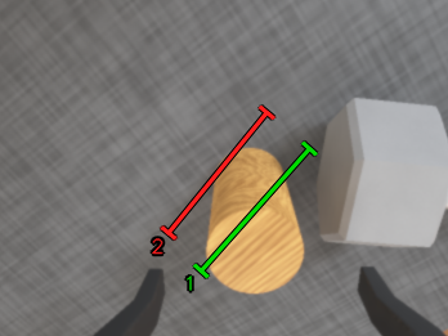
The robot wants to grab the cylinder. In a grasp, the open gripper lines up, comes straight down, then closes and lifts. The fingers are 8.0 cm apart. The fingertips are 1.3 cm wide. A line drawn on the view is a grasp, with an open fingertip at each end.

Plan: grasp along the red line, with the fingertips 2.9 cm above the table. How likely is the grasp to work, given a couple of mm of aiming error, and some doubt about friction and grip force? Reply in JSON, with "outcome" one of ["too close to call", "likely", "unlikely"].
{"outcome": "unlikely"}
